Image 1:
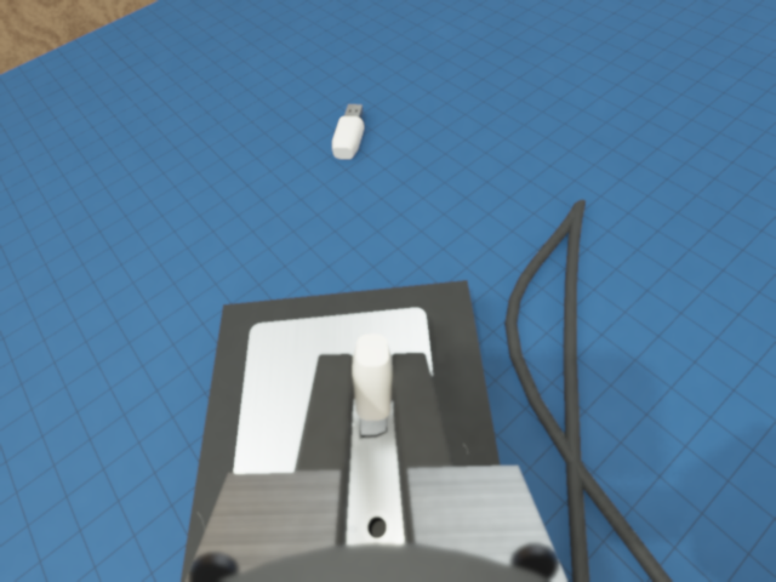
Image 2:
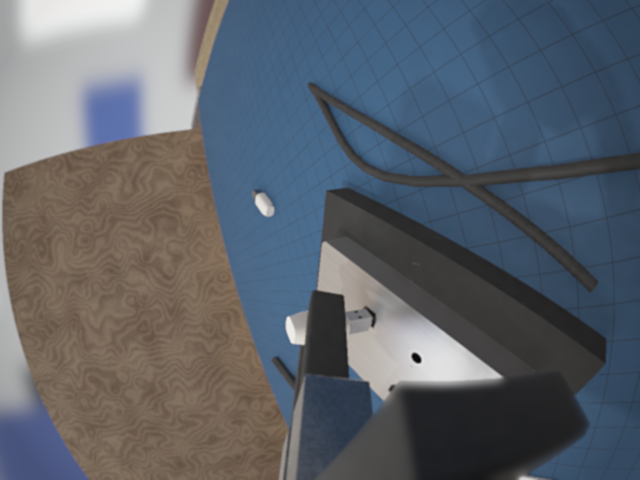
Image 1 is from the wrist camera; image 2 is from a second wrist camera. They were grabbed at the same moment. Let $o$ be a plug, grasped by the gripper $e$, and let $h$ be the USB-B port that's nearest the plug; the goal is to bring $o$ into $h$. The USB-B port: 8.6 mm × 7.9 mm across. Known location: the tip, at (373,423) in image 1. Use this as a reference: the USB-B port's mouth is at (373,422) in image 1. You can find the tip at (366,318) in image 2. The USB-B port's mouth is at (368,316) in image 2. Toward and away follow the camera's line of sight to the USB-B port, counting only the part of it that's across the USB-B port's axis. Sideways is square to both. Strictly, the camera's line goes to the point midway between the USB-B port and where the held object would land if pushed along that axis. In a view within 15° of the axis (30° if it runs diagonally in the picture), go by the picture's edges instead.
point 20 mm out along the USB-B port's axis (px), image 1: (363,400)
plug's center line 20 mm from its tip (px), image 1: (372,384)
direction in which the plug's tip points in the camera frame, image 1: [-0.01, 0.72, 0.69]
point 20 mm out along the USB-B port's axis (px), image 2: (333,334)
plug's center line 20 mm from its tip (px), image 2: (325,325)
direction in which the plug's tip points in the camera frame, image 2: [0.91, 0.00, 0.41]
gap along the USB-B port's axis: 2.1 mm
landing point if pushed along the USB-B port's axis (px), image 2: (370,316)
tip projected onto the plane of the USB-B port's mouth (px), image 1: (374,425)
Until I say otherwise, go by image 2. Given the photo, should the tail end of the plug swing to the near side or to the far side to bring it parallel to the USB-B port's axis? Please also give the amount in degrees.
1° to the near side
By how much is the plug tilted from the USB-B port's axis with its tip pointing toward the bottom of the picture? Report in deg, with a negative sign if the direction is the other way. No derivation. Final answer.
15
